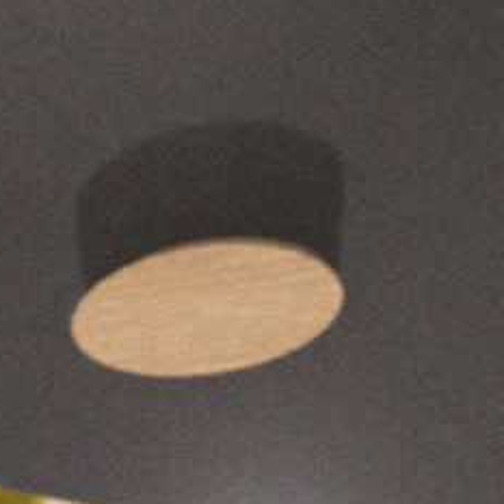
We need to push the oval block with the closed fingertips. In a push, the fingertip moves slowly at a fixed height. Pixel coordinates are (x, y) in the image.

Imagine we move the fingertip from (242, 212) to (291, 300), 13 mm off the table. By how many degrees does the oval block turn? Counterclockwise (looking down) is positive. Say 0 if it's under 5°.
-31
